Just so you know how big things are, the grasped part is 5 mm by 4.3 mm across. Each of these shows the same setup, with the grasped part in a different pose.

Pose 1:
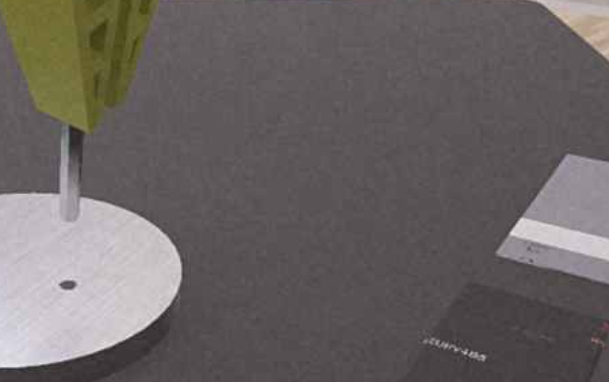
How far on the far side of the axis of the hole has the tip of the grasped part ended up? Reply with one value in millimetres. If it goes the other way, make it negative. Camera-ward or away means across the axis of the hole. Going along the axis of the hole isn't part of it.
-2.1

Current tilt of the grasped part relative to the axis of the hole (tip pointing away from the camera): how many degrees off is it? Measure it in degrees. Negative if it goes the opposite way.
+19
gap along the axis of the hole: 21.0 mm

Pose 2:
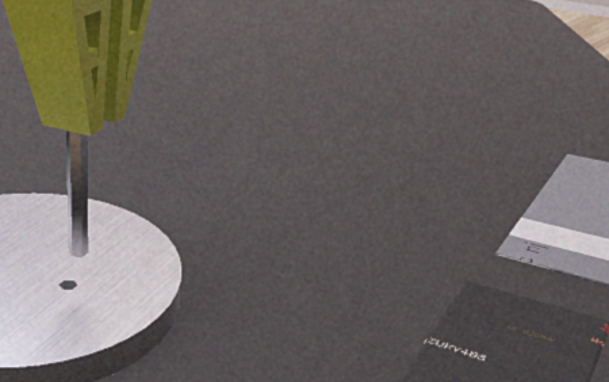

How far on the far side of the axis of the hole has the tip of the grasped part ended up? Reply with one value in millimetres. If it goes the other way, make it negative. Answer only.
-2.2

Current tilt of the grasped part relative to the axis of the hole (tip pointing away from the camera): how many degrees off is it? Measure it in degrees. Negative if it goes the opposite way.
-1
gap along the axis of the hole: 10.6 mm

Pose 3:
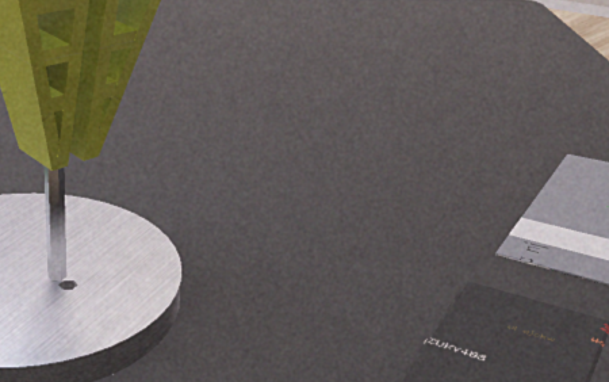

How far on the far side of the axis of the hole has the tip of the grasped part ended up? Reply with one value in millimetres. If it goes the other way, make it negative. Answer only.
+2.2

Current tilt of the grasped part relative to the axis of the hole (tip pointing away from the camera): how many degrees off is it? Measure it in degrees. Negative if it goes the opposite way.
-3
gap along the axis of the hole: 1.0 mm

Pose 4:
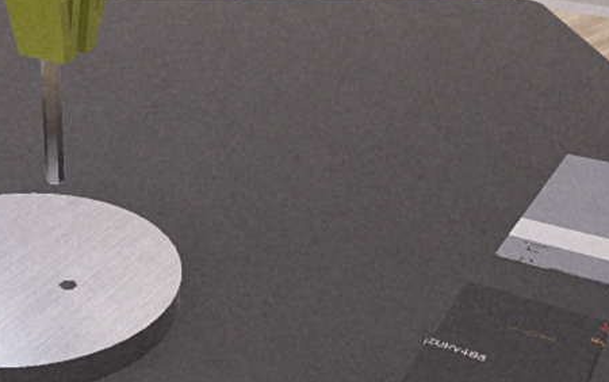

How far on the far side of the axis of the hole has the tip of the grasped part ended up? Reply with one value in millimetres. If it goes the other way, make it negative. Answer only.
+22.4

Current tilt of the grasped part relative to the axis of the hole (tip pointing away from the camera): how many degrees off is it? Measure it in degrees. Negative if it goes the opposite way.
0
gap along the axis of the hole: 19.3 mm

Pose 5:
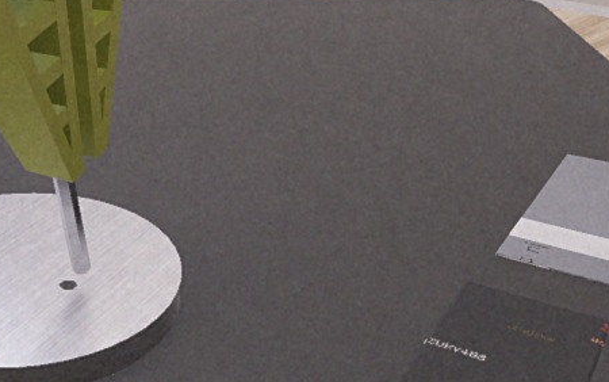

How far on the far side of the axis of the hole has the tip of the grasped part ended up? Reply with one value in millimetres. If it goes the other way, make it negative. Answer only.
+0.6

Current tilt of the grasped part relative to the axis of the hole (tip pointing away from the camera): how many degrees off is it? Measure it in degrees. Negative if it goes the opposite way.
+11
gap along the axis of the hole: 4.3 mm

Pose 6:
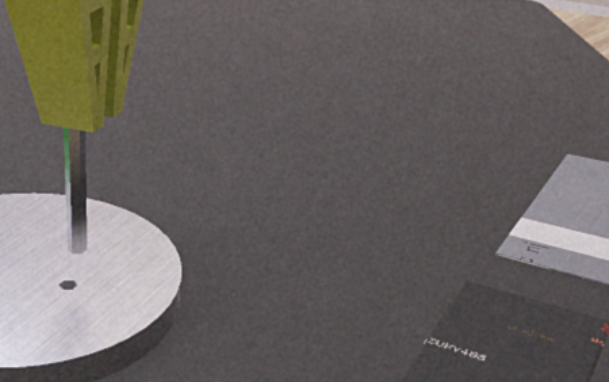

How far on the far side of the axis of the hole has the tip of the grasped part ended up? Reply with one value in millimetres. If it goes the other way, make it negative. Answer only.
-2.0

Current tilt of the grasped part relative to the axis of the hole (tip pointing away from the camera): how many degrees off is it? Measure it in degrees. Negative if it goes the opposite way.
0
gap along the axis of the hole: 11.4 mm

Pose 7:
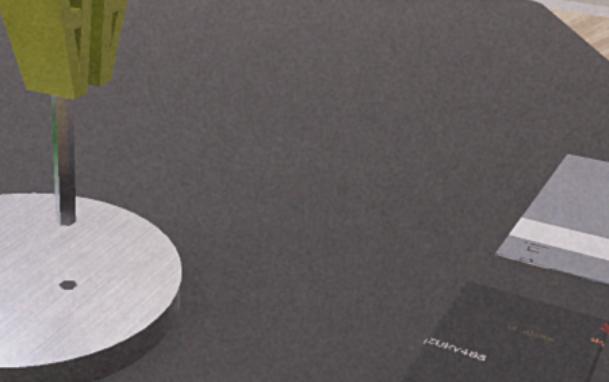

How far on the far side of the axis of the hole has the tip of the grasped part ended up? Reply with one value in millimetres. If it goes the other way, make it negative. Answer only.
0.0

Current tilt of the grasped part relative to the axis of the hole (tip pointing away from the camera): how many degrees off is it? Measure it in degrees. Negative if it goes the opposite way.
0
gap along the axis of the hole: 18.2 mm

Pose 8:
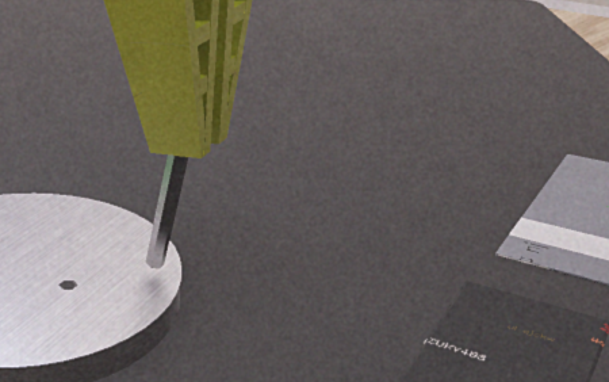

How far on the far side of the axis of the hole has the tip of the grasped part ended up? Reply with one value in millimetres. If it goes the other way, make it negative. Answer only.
+5.7

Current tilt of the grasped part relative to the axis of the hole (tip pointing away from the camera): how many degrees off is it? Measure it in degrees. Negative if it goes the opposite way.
+3
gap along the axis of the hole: 2.8 mm
